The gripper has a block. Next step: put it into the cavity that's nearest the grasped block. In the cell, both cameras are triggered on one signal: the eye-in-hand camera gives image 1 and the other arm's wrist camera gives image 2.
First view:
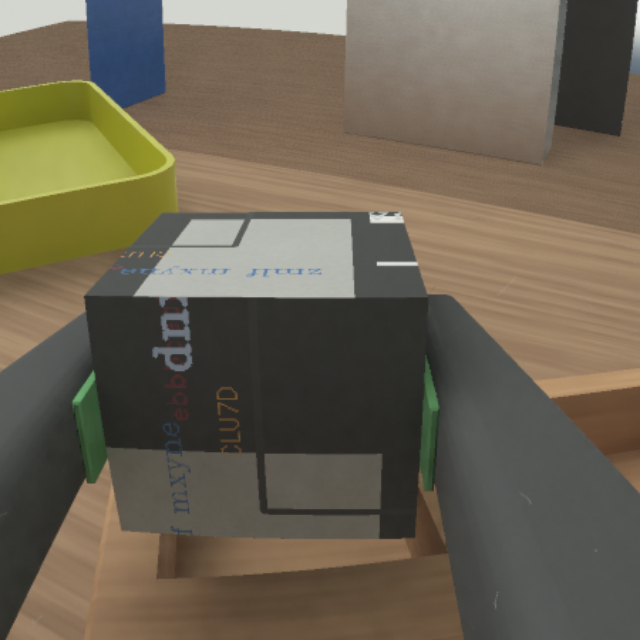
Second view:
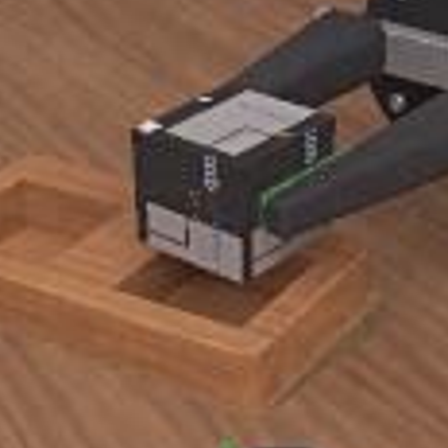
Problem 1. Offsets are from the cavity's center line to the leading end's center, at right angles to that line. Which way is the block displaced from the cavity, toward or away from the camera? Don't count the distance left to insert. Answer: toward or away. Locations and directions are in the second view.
away
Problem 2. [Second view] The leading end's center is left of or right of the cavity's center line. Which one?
right
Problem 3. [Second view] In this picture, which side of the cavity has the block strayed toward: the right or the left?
It has strayed toward the right.
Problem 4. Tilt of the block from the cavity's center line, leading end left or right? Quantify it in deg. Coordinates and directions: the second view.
0°
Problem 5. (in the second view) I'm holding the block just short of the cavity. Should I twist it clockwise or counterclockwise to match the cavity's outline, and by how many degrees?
Counterclockwise, 9 degrees.
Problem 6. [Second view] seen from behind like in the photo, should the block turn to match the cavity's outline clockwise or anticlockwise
anticlockwise
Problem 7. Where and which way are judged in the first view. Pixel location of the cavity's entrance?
[289, 486]
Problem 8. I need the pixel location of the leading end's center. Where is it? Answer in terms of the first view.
[276, 458]
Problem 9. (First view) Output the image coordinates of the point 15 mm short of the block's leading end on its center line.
[272, 357]
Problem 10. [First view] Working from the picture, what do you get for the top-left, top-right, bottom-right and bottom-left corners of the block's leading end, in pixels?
[177, 396], [395, 398], [414, 538], [121, 531]
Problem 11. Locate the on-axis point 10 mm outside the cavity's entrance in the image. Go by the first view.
[287, 429]
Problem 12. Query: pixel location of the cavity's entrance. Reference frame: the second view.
[215, 274]
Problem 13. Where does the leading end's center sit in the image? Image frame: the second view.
[234, 234]
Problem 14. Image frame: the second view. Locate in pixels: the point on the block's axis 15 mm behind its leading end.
[233, 179]
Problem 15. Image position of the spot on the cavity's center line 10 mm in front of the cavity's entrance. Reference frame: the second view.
[215, 238]
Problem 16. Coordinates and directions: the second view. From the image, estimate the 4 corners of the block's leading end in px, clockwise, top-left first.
[137, 240], [228, 190], [332, 228], [242, 283]
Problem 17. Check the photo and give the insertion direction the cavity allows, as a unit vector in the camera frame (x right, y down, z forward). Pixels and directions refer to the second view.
[0.07, 0.83, 0.56]
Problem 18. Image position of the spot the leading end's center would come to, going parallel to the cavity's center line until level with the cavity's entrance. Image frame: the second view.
[235, 266]
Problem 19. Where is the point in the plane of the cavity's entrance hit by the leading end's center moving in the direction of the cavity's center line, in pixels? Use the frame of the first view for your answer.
[279, 511]
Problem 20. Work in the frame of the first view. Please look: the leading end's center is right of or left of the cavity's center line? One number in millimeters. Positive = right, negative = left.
-1.7
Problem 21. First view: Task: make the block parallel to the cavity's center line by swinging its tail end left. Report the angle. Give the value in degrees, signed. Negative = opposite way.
0
